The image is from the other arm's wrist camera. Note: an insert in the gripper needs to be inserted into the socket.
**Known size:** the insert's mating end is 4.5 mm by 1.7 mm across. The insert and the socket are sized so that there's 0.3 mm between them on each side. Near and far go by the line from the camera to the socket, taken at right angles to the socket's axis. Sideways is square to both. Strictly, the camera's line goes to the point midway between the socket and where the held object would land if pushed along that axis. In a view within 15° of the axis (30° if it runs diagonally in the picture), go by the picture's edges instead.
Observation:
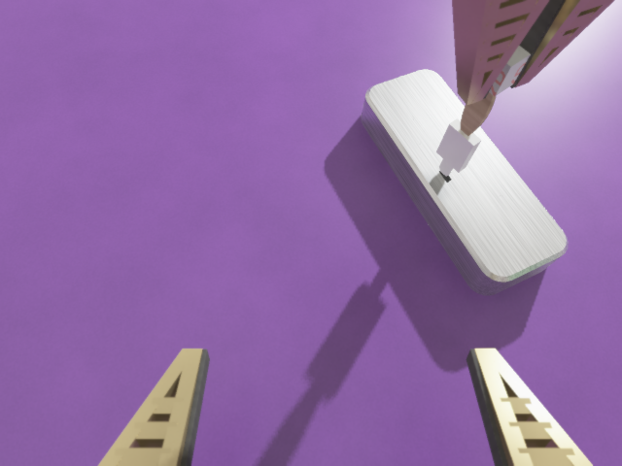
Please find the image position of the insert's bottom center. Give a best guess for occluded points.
(443, 172)

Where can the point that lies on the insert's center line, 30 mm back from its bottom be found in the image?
(475, 112)

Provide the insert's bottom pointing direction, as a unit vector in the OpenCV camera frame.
[-0.05, 0.45, 0.89]

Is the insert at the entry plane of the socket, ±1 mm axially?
yes

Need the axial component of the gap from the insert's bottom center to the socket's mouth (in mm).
0 mm

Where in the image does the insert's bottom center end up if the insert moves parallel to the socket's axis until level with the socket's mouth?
(443, 173)

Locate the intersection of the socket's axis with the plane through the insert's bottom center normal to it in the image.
(445, 175)

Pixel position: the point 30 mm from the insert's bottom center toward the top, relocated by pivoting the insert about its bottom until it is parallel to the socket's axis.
(475, 112)

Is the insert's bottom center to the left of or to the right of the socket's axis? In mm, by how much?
left, 1 mm

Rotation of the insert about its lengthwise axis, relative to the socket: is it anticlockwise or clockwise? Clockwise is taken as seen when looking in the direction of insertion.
anticlockwise

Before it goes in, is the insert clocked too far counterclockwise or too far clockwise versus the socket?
counterclockwise

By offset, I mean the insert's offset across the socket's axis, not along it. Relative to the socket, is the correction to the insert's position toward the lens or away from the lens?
Toward the lens

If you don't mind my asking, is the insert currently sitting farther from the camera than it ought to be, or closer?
farther
